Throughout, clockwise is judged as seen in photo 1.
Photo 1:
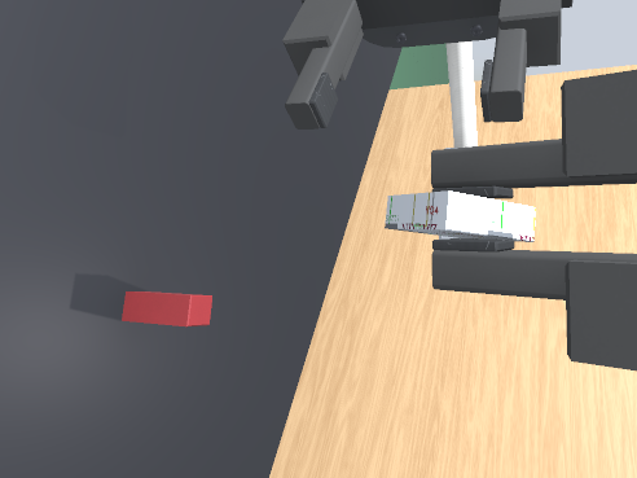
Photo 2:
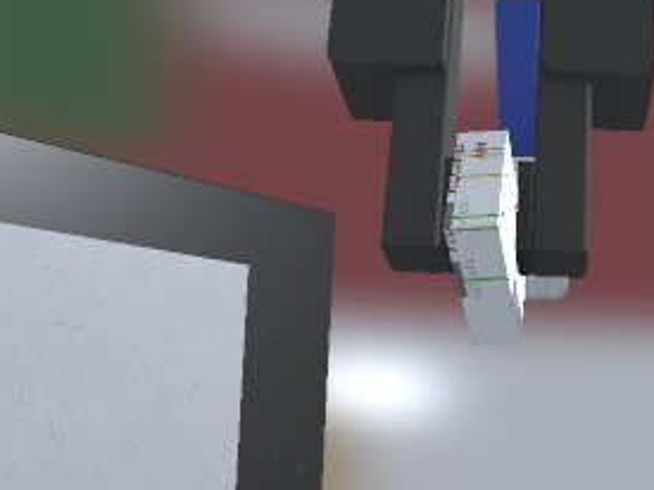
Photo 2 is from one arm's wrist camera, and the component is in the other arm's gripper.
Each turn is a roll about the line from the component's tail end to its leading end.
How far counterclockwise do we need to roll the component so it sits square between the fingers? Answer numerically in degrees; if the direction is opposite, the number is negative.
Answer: 7
